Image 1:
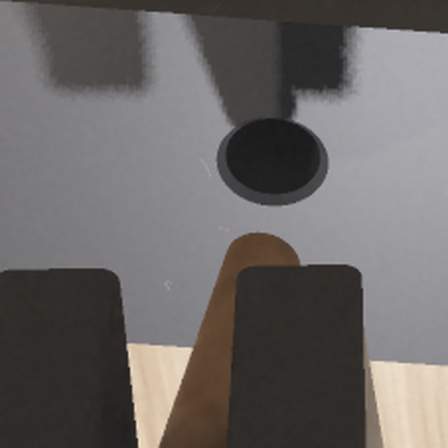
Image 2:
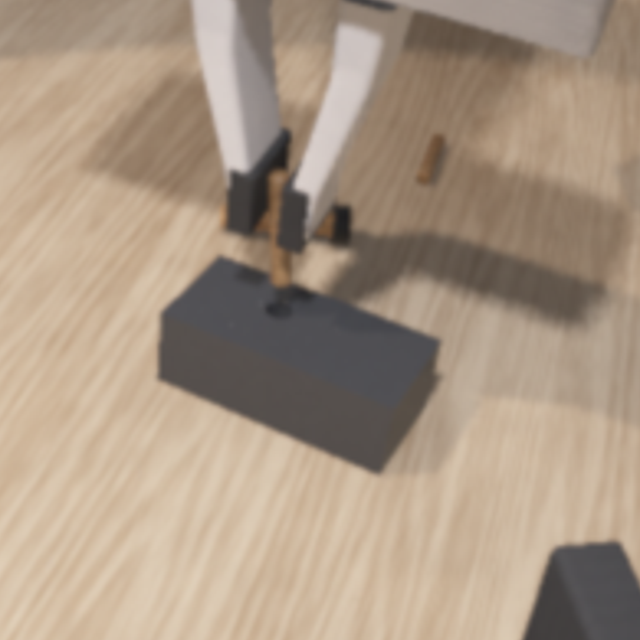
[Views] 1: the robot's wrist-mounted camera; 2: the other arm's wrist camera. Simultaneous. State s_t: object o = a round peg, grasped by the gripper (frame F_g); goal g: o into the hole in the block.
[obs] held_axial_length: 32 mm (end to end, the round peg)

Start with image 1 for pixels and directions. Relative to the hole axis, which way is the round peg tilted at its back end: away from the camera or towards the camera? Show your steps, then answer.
If it were straight, the round peg would be seen about 42° from end-on
It's seen about 40° from end-on
Its back end leans 42 - 40 = 2° towards the camera, so its tip points away from the camera
So: Towards

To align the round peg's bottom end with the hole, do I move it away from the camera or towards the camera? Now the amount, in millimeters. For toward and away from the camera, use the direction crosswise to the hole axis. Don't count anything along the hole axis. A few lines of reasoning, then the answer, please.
Image 1: tip at [264, 258], hole at [272, 162]
Image 2: tip at [281, 282], hole at [279, 308]
Let g be the gap along the axis, d the offset away from image 1's camera, and s the offset to the right in image 1
s ≈ 0.1 mm
In image 1 it looks 7.1 mm out along the axis: 0.62 g + 0.78 d = 7.1
In image 2 it looks 7.2 mm out along the axis: 0.79 g - 0.55 d - 0.25 s = 7.2
Solving: g = 10.0 mm, d = 1.2 mm
So: Towards, 1.2 mm

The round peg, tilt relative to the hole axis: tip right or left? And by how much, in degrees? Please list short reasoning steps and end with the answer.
Tip at [264, 258]
10 mm back along its center line: [235, 350]
If it were straight, that would be at [255, 357]
The difference has a component of 20.3 px left
At about 14.54 px/mm, that's 20.3 / 14.54 = 1.4 mm
Its back end leans asin(1.4 / 10) = 8° that way, so its tip points right
So: Right, 8°
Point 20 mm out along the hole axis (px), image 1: [255, 346]
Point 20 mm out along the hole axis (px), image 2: [286, 249]
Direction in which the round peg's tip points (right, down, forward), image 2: [0.09, 0.86, 0.50]
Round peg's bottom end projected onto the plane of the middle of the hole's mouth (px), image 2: [277, 310]
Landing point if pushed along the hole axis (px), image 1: [272, 173]

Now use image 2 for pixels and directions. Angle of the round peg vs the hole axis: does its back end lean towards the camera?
No
